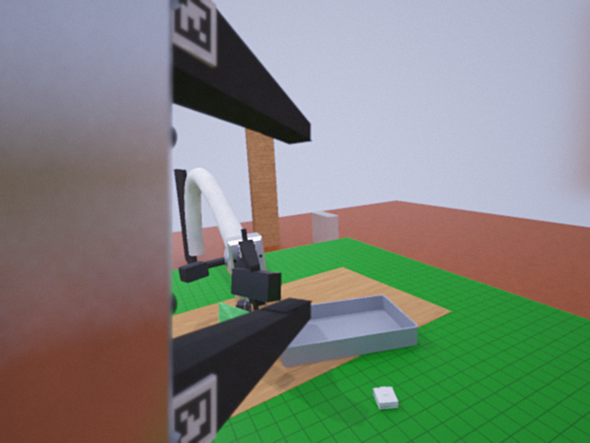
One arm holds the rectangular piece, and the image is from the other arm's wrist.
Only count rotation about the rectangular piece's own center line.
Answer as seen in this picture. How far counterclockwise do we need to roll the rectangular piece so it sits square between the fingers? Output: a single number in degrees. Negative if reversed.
+14.1
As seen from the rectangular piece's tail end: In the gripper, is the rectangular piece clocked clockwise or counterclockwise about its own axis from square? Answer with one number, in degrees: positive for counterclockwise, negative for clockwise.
+14.1
